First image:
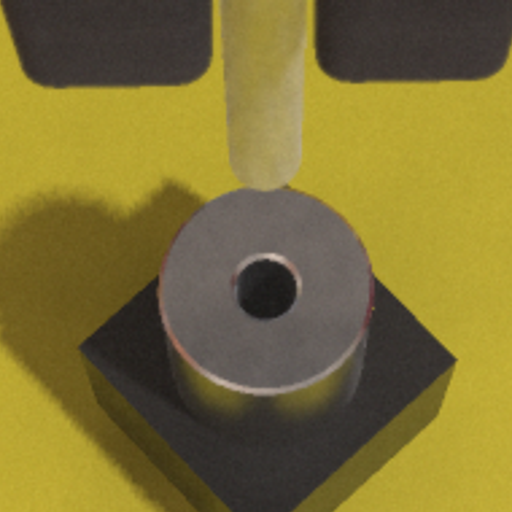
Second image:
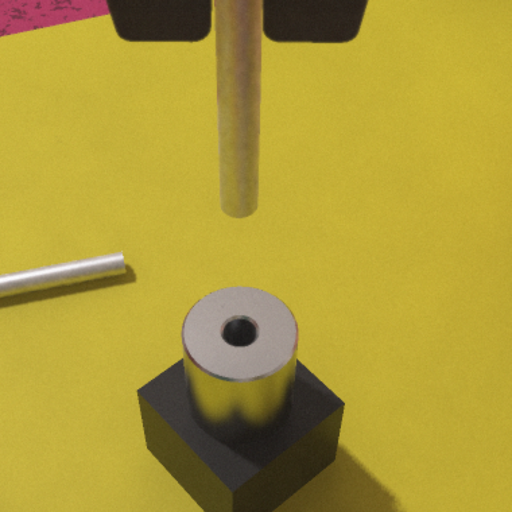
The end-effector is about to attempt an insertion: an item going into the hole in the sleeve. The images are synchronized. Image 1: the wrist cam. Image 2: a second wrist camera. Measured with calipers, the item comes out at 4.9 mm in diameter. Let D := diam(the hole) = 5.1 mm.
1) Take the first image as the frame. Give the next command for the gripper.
It's lined up and straight, so guide it straight in.
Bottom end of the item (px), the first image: (265, 156)
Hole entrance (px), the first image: (265, 287)
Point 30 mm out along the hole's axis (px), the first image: (264, 144)
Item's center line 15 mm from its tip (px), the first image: (263, 57)
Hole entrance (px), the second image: (239, 330)
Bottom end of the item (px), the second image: (239, 203)
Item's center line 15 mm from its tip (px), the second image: (238, 113)
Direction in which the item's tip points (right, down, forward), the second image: [0.02, 0.58, 0.82]
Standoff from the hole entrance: 28.1 mm
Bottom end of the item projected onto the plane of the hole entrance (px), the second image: (239, 330)
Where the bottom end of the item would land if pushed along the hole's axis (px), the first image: (266, 288)
